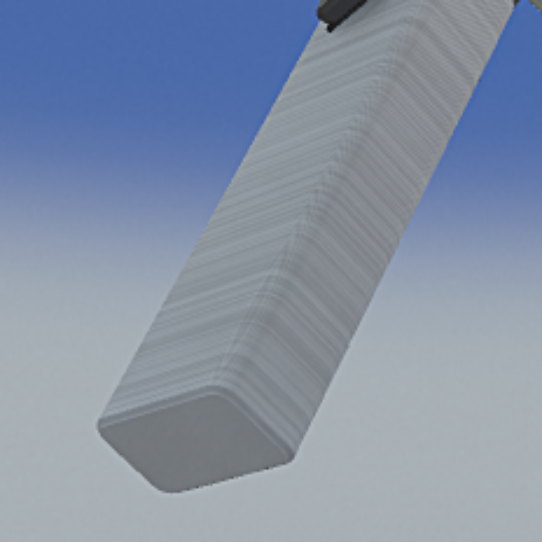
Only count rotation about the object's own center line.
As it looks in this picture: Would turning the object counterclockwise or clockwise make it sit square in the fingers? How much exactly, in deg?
Counterclockwise, 7°
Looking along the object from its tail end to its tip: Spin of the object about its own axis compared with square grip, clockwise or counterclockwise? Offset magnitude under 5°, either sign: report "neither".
Counterclockwise
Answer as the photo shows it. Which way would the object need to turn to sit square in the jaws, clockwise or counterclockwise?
Counterclockwise
